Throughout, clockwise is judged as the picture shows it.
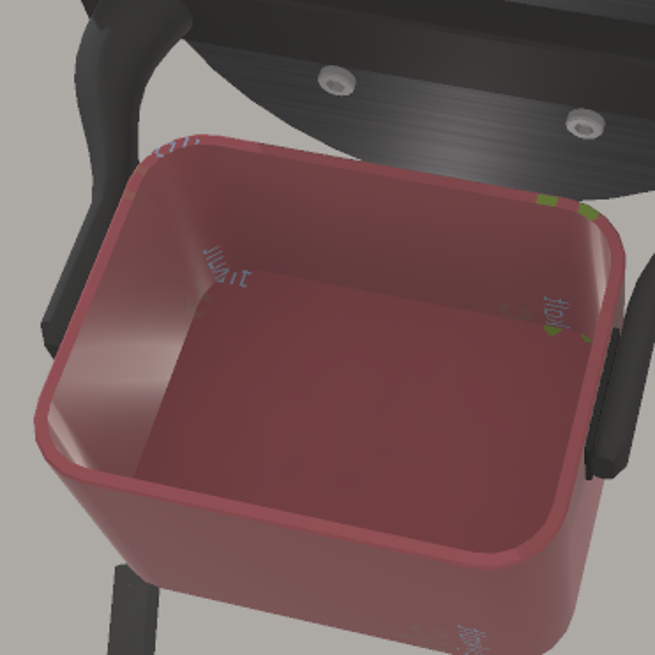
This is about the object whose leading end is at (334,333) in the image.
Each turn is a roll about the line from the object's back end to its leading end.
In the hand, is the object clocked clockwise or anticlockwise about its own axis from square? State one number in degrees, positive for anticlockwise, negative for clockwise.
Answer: 0
